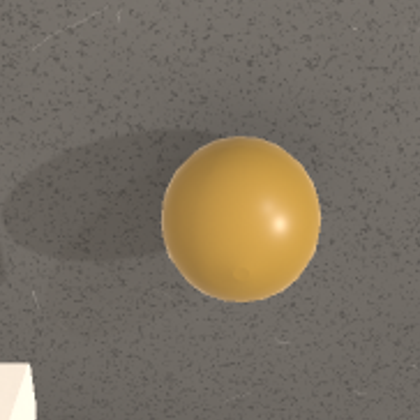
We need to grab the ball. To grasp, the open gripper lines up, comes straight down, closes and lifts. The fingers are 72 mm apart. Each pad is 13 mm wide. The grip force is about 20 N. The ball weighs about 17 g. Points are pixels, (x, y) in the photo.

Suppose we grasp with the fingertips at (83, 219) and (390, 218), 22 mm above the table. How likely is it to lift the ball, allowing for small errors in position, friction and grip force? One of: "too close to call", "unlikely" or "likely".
likely
